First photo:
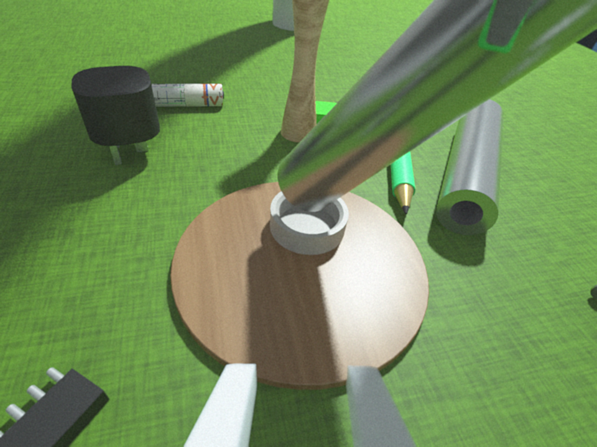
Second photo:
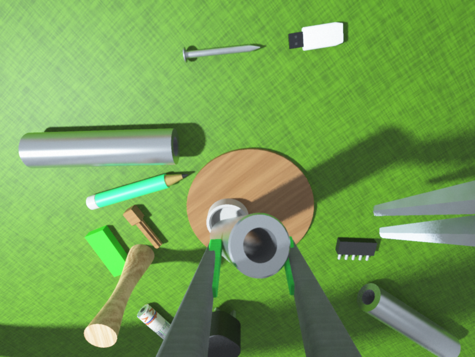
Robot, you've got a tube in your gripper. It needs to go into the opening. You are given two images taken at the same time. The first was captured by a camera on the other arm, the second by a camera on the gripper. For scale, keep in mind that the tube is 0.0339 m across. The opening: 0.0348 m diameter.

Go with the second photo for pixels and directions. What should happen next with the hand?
Swing the tube's rear end 7.4 degrees to the left and 32.8 degrees away from the viewer, pivoting on its tip. Shift the tube 4 mm toward the viewer. Then guide it straight in.

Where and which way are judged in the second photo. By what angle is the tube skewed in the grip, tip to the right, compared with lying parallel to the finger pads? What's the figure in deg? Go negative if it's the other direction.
-11.8
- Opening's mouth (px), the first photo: [309, 209]
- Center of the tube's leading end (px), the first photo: [306, 182]
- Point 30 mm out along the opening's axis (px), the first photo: [315, 165]
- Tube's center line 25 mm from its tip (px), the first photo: [331, 160]
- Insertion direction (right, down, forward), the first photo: [-0.08, 0.72, 0.69]
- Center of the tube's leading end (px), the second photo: [226, 236]
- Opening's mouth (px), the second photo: [227, 223]
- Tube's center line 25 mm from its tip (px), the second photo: [230, 237]
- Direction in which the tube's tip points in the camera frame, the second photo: [-0.16, 0.16, 0.97]
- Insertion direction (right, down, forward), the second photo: [0.02, -0.39, 0.92]
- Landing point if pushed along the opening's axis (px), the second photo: [227, 226]
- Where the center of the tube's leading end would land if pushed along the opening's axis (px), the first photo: [303, 207]
